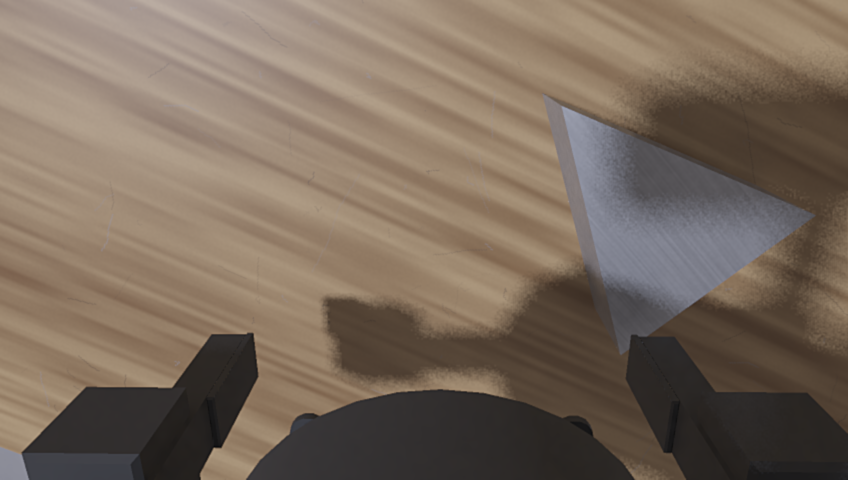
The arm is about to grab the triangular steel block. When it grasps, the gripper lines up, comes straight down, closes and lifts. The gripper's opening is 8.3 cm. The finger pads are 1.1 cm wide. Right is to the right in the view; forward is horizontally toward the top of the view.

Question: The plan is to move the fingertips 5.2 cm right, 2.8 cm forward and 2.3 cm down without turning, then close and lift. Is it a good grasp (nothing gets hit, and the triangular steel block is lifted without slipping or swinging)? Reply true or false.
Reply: true
